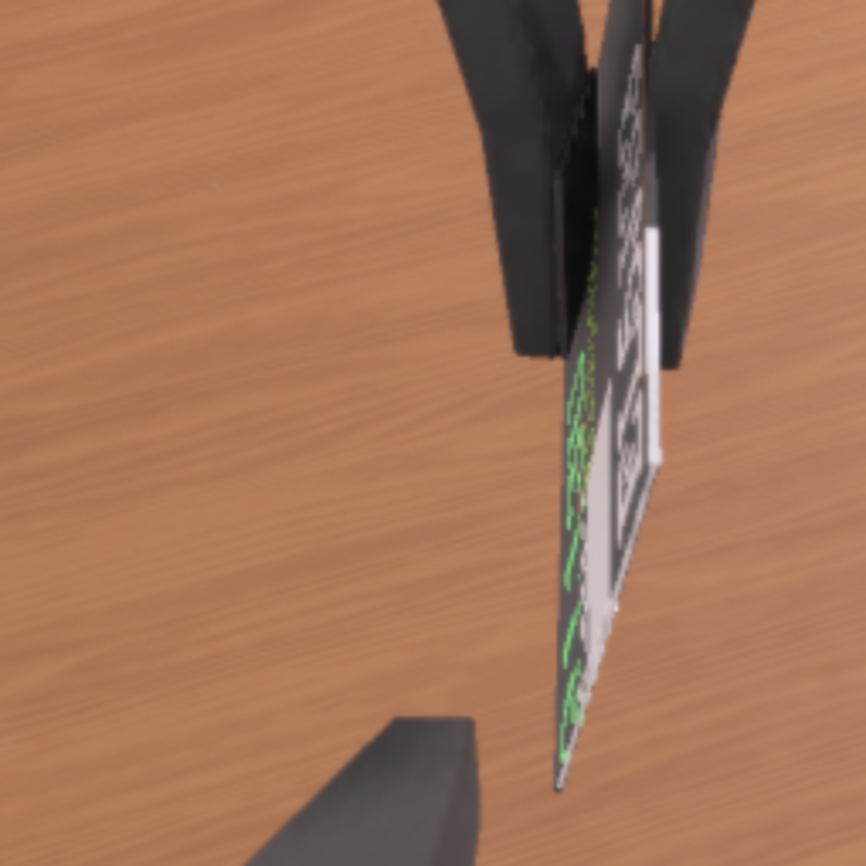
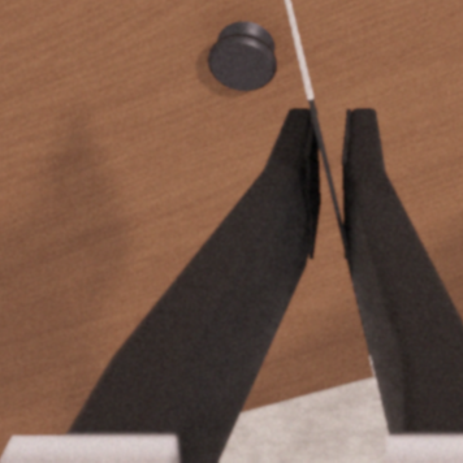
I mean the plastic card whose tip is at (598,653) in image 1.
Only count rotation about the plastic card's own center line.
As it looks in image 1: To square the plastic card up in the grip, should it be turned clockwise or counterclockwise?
counterclockwise
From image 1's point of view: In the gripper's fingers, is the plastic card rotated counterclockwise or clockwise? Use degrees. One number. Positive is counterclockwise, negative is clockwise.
-11
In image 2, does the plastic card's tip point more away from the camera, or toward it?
away
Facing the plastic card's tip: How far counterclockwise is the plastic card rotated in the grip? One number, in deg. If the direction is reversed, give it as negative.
-11
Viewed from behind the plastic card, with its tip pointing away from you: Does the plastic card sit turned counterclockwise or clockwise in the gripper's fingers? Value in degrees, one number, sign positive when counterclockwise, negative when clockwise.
+11
